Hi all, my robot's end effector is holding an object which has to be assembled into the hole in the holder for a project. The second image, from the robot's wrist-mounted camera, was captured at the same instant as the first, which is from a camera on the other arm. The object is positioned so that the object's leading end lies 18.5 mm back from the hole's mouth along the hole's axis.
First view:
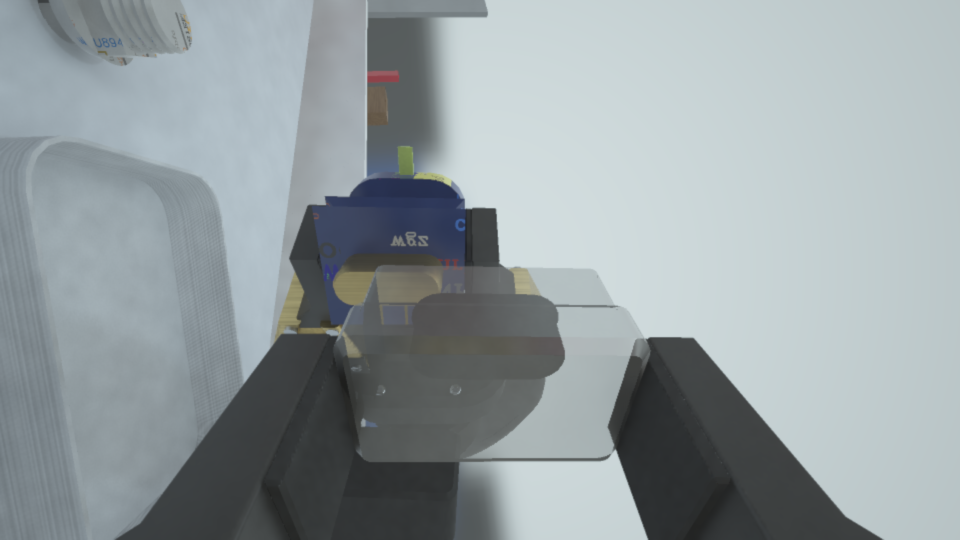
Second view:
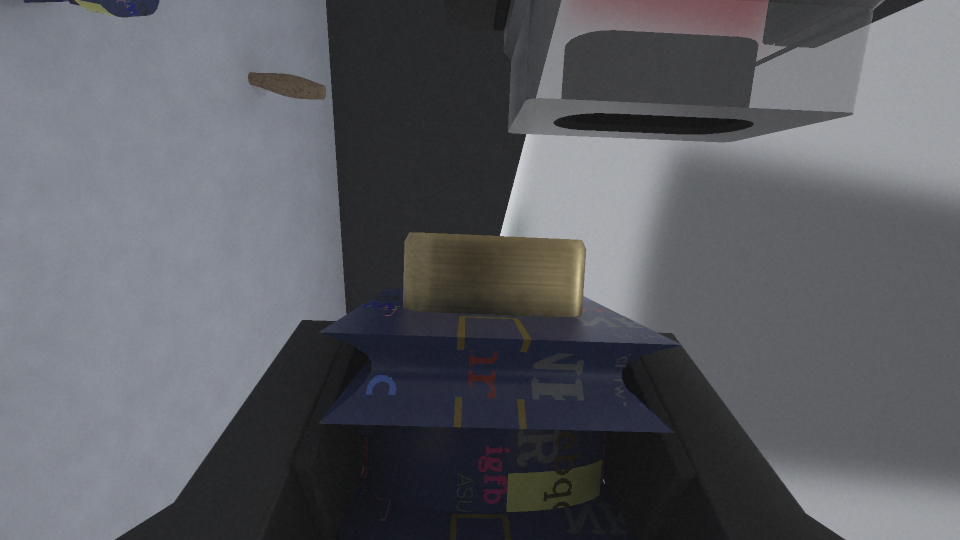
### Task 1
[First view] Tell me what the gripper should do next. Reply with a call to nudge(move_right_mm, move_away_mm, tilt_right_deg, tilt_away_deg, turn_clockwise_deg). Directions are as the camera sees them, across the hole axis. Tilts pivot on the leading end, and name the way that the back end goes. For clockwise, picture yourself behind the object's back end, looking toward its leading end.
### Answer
nudge(23.7, -8.6, 0, -6, 0)
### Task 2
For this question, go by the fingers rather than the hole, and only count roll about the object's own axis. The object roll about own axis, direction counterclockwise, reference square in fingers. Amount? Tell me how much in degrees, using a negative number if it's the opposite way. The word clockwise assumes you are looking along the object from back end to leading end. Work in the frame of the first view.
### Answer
0.0
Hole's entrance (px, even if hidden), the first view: (485, 319)
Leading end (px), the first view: (386, 289)
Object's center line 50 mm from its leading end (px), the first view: (410, 225)
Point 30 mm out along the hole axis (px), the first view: (481, 252)
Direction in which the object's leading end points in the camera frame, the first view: [0.04, 0.43, -0.90]
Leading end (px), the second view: (495, 236)
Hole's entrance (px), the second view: (649, 125)
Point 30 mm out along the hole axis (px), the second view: (630, 303)
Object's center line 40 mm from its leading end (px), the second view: (484, 479)
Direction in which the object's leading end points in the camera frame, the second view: [0.04, -1.00, -0.08]
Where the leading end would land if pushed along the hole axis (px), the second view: (501, 111)
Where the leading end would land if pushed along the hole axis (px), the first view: (371, 336)
